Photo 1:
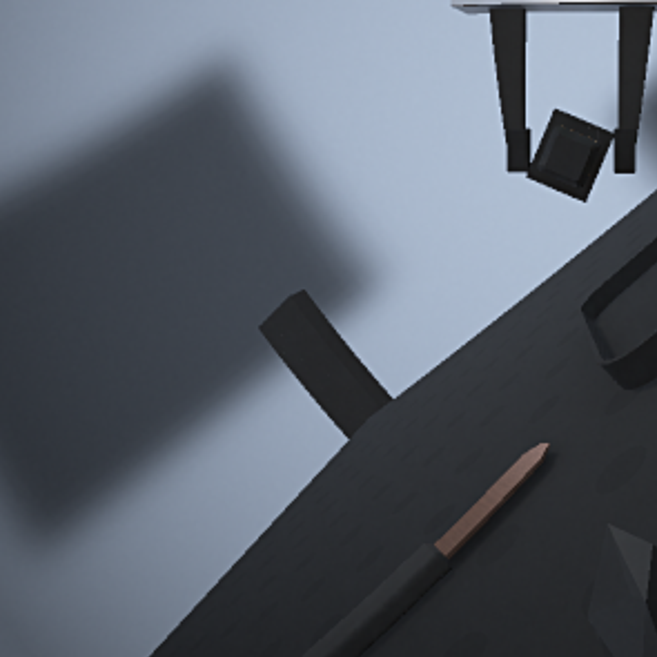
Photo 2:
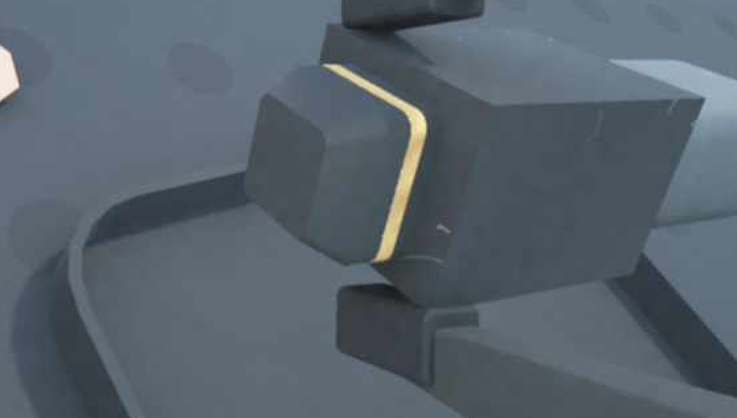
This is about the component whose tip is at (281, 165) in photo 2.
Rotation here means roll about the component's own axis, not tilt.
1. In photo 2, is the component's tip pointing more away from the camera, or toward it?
Toward
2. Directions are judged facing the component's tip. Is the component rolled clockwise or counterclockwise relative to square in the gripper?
Clockwise
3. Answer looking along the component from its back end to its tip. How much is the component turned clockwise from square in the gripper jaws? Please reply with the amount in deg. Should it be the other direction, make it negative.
-23
